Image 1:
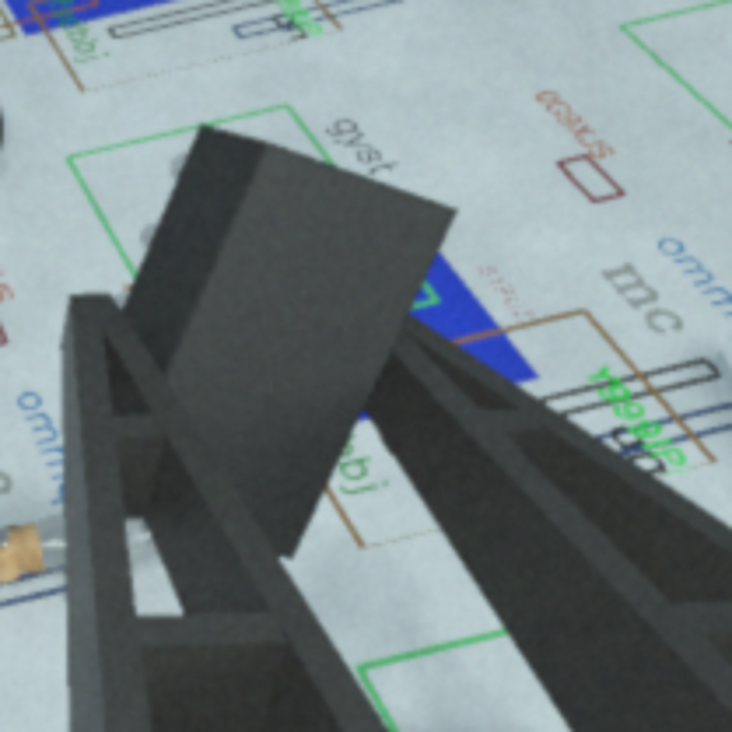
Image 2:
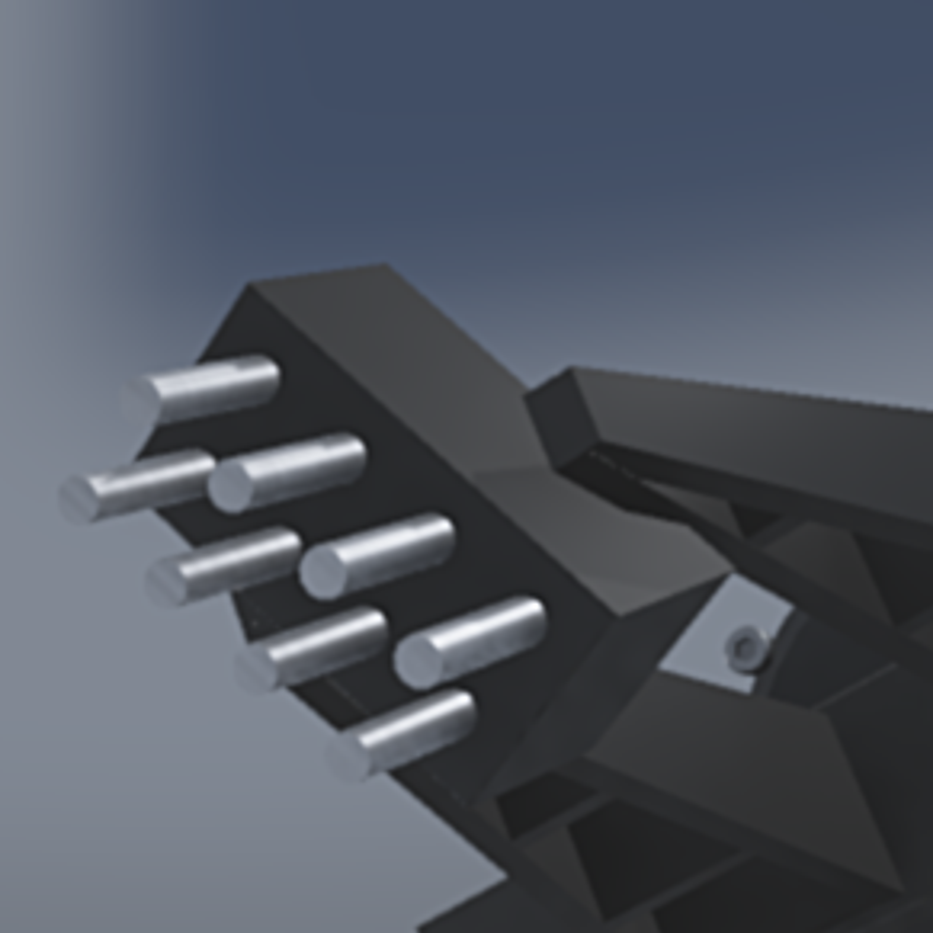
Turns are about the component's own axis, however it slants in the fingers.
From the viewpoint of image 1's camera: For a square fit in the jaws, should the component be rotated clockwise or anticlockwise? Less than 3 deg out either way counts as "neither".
Anticlockwise

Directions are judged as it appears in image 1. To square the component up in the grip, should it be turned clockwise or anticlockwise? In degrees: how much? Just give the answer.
20 deg anticlockwise

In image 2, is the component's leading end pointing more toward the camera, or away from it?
Toward
